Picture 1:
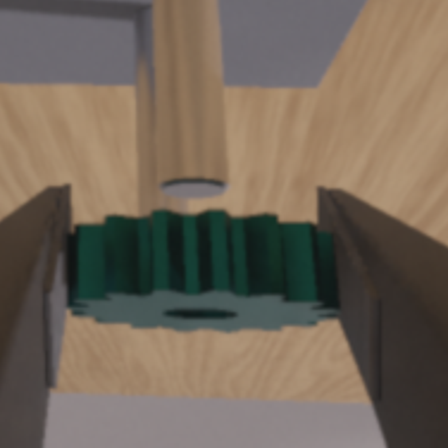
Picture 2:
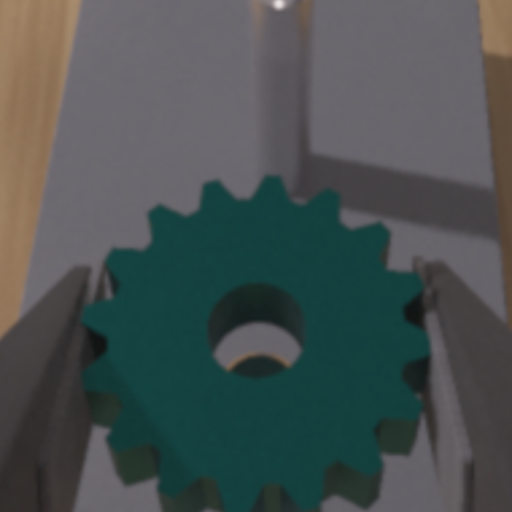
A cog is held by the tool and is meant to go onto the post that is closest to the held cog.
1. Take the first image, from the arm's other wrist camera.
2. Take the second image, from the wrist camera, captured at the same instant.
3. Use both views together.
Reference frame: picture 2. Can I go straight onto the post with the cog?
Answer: Yes. It's lined up and straight, so guide it straight on.
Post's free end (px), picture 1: (193, 191)
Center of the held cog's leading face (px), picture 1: (196, 239)
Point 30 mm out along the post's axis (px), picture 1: (204, 421)
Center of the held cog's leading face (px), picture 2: (258, 368)
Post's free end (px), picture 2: (259, 392)
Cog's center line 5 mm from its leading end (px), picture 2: (257, 349)
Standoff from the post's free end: 6.8 mm
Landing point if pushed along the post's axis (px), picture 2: (259, 393)
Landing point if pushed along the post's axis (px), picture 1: (193, 191)
